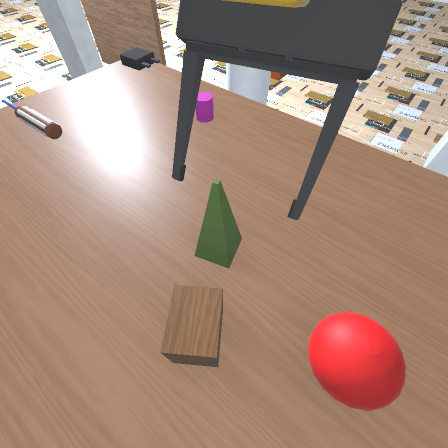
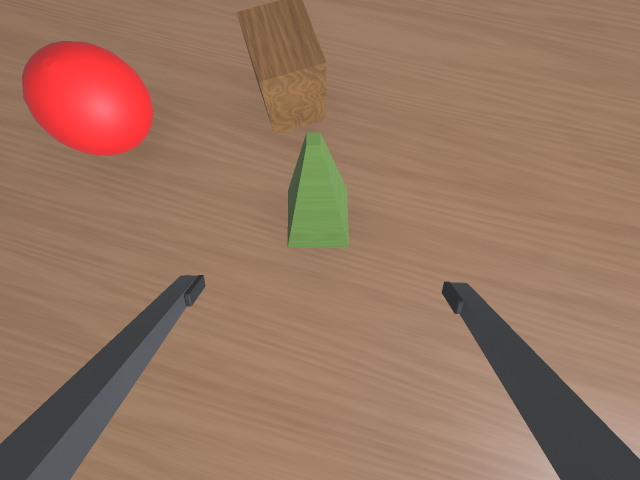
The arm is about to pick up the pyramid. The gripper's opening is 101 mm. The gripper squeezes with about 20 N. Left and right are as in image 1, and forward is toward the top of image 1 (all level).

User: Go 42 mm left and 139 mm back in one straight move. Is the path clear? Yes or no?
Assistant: Yes
